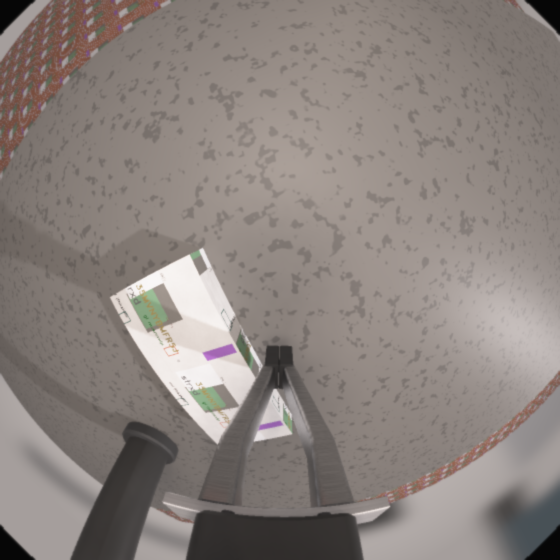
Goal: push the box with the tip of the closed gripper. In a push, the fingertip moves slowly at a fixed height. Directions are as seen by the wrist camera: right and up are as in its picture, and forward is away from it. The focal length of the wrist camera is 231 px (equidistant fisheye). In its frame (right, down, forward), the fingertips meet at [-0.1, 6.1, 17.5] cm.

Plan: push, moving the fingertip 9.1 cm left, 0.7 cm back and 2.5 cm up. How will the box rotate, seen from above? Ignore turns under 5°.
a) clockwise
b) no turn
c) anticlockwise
c

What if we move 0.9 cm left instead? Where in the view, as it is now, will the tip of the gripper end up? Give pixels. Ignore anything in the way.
[267, 357]

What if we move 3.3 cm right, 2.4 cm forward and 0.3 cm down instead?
[315, 351]

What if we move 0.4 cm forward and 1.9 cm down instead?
[279, 376]

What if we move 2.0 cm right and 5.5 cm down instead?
[301, 415]

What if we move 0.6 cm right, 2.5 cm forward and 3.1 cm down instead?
[285, 379]

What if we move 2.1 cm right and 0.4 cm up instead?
[305, 352]
